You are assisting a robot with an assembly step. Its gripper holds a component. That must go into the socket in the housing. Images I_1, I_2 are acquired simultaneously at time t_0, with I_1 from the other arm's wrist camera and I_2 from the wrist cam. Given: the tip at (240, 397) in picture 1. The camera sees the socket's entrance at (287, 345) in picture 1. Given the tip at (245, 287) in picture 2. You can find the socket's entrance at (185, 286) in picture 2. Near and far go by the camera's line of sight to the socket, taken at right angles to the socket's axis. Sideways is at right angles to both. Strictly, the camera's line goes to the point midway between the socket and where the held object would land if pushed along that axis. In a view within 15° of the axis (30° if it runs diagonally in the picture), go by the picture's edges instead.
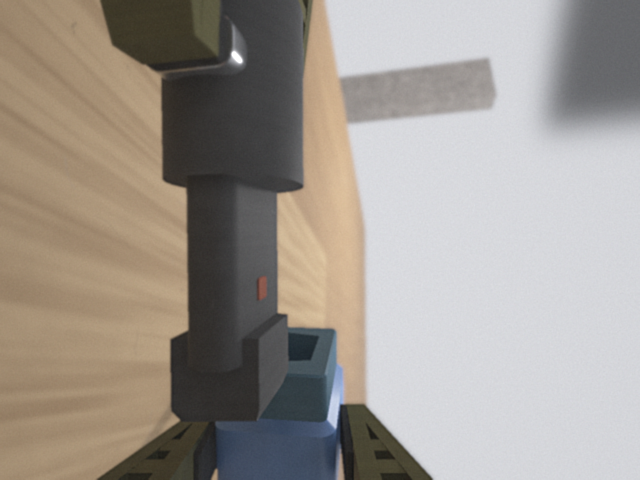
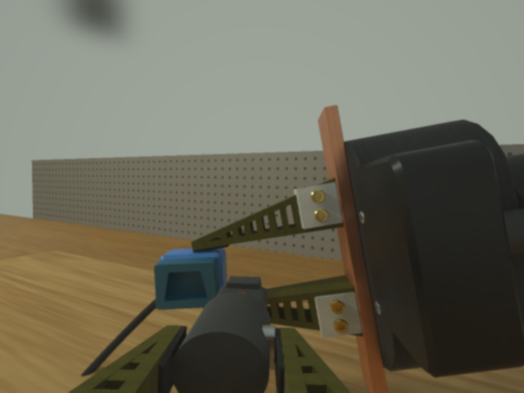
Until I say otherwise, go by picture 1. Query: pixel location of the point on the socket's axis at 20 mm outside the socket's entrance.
(286, 251)
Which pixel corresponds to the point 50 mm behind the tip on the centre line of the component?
(237, 25)
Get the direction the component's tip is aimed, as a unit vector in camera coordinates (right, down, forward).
[0.00, 1.00, 0.02]
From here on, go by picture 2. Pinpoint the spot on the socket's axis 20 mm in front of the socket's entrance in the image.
(168, 306)
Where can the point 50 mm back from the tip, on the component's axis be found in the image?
(221, 368)
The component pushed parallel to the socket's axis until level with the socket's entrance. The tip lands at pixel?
(245, 285)
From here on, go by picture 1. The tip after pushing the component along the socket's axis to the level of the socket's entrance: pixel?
(241, 414)
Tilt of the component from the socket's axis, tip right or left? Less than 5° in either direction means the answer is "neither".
neither
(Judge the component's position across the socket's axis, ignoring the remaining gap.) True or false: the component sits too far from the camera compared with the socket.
False
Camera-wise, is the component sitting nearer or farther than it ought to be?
nearer
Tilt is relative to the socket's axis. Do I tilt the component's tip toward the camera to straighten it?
No.
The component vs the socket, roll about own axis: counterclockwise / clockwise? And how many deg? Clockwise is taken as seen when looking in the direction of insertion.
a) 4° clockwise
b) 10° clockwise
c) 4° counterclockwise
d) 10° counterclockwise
a
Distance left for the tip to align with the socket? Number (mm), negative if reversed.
-8
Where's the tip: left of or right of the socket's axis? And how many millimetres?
Left, 8 mm
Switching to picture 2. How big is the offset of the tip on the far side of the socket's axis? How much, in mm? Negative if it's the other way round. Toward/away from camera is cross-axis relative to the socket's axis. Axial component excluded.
-12
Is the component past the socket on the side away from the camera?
No
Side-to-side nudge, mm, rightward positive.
-22 mm
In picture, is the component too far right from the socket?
Yes
